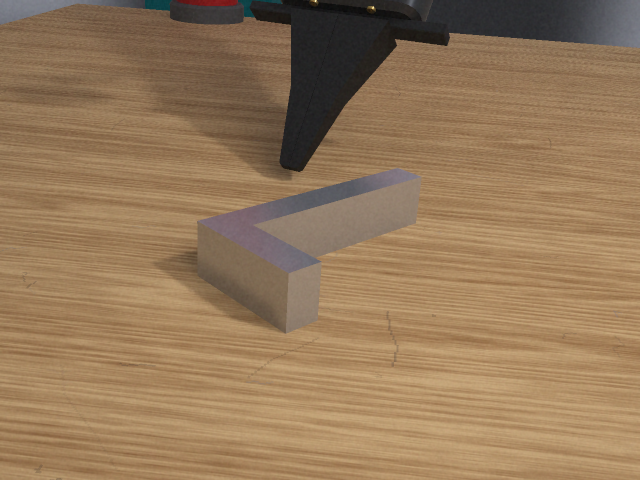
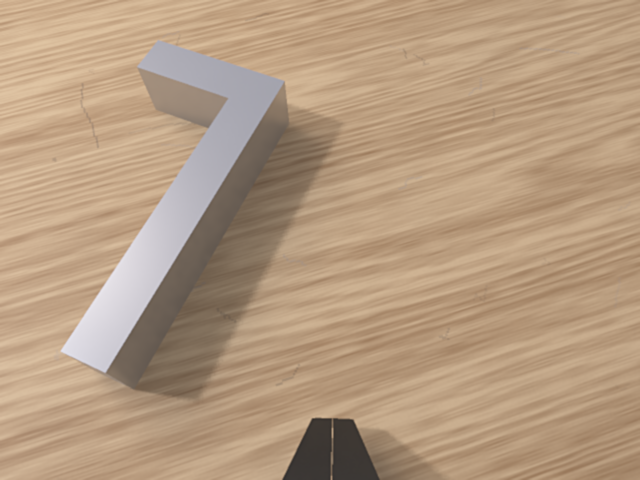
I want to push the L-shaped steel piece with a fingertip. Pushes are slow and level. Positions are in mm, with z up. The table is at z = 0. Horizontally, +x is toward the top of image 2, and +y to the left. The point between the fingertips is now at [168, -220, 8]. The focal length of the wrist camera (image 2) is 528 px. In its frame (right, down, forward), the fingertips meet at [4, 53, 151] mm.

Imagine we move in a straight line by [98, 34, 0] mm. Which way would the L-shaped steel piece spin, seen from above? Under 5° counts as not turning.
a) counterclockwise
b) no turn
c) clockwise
a
